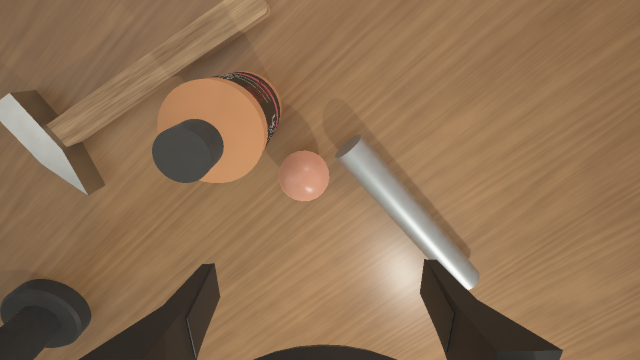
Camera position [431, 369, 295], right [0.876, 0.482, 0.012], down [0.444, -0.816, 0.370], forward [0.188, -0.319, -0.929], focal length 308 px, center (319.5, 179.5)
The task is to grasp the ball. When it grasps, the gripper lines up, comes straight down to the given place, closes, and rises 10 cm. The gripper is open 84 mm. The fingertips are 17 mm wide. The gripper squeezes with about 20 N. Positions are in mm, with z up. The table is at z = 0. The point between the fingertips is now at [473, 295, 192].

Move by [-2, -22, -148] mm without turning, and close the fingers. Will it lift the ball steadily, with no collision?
No.
